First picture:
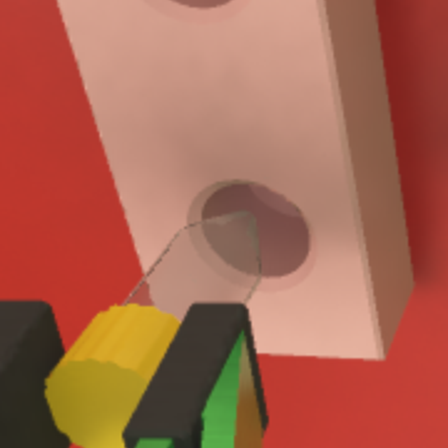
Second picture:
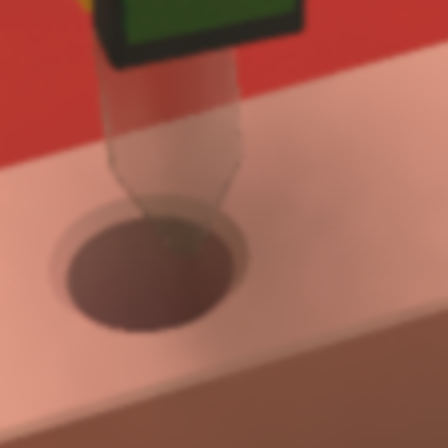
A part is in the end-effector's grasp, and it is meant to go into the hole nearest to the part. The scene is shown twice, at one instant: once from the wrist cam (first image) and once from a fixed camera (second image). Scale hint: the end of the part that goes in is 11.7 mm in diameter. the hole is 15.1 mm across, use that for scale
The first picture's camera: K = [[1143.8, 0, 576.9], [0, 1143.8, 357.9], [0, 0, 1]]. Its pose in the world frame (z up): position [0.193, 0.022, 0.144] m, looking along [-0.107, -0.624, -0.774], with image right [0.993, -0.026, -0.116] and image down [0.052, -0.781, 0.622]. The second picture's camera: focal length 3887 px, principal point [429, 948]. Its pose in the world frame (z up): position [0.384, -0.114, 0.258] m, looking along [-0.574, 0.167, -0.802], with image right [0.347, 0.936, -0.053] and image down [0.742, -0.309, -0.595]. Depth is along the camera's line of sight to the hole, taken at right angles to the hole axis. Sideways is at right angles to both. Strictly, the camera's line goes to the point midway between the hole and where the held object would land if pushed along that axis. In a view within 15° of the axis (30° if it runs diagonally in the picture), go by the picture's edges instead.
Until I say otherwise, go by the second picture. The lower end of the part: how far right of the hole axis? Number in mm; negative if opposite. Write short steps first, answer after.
Leading end at [185, 244], hole at [148, 262]
Gap along the axis ≈ 1.1 mm
Pushed straight in, it lands at [186, 252]
Its miss has a component of 38.9 px right
Scale that way ≈ 11.28 px/mm
Offset = 38.9 / 11.28 = 3.4 mm
Final answer: 3.4
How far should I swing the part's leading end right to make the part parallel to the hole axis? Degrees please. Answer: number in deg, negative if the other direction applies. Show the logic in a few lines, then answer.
Leading end at [185, 244]
20 mm back along its center line: [166, 67]
If it were straight, that would be at [160, 69]
The difference has a component of 5.4 px right
At about 11.85 px/mm, that's 5.4 / 11.85 = 0.5 mm
Its back end leans asin(0.5 / 20) = 1° that way, so its leading end points left
Final answer: 1
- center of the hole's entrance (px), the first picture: [252, 237]
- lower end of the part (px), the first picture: [245, 219]
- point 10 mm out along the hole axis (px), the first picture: [226, 279]
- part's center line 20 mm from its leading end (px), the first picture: [186, 305]
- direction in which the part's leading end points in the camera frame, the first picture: [0.12, -0.60, 0.79]
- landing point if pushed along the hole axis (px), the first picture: [248, 215]
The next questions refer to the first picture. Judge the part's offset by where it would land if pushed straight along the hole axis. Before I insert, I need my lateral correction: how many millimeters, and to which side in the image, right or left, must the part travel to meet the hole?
1.9 mm, right
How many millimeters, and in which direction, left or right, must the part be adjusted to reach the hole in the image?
1.9 mm, right
